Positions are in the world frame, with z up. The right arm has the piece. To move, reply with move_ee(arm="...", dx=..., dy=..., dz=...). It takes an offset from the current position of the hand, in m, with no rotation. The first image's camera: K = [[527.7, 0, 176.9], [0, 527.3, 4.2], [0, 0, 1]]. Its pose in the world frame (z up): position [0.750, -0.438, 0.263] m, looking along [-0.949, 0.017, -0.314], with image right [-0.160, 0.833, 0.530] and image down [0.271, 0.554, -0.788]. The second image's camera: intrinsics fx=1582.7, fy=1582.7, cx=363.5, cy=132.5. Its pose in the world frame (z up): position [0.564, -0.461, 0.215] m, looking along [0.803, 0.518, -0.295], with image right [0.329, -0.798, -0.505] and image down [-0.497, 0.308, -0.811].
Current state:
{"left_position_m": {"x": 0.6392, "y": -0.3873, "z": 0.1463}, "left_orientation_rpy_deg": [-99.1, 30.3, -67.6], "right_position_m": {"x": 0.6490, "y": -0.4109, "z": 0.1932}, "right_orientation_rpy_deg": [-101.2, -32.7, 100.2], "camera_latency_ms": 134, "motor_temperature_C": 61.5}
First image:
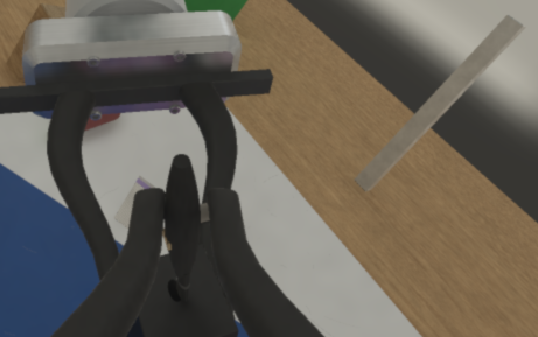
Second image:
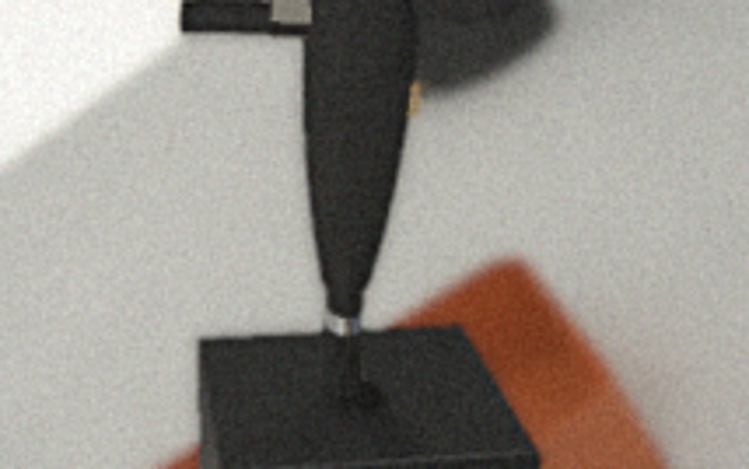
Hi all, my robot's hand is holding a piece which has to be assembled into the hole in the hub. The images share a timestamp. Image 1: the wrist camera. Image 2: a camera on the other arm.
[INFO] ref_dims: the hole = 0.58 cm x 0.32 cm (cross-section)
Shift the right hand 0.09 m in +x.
move_ee(arm="right", dx=0.0900, dy=0.0000, dz=0.0000)
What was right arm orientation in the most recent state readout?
[-101.2, -32.7, 100.2]
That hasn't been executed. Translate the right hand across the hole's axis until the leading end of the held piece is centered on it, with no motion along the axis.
move_ee(arm="right", dx=-0.0002, dy=-0.0019, dz=-0.0009)
